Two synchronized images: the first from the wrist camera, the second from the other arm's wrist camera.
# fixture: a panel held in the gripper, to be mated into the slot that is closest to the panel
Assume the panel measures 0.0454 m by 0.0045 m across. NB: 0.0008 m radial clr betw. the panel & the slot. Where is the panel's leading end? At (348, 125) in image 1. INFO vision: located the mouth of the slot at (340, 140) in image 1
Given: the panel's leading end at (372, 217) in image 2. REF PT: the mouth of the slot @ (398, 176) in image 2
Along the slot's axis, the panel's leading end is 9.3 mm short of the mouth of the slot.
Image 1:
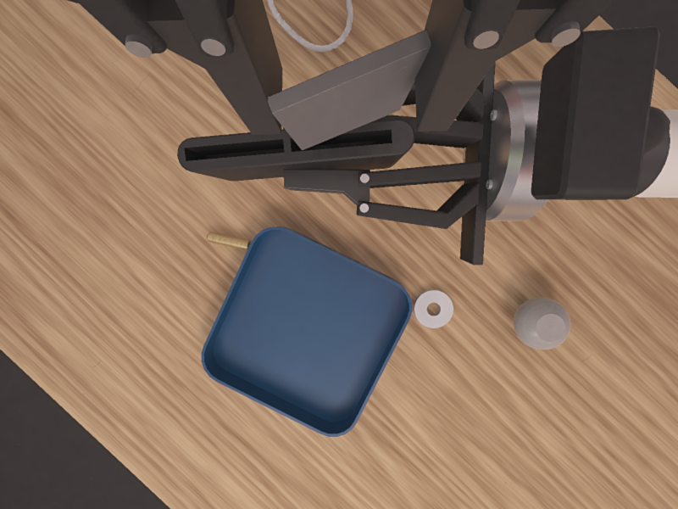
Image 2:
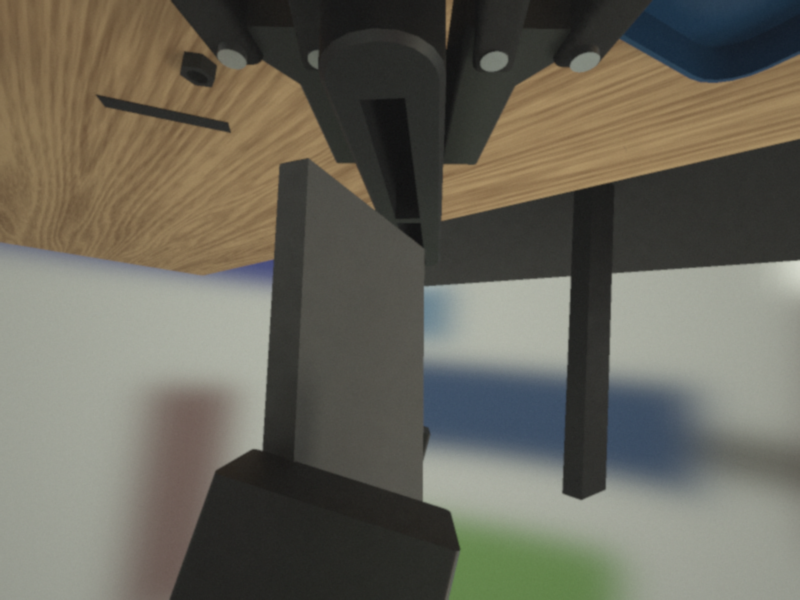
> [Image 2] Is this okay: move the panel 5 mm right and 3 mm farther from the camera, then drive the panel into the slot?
No. Twist the panel 17° clockwise, as seen from its rear end. Then make that move, and slide it straight in.

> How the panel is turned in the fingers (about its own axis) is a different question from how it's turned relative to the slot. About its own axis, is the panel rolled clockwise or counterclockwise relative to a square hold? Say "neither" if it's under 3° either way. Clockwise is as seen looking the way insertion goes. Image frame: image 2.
counterclockwise
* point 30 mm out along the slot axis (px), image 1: (339, 125)
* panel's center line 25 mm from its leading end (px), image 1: (348, 108)
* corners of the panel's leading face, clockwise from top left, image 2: (279, 162), (308, 156), (424, 248), (406, 249)
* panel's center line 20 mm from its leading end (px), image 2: (369, 329)
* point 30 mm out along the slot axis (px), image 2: (396, 334)
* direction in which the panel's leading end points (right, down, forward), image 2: [0.01, -0.99, 0.14]
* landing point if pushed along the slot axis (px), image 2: (373, 168)
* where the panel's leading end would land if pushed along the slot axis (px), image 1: (348, 130)
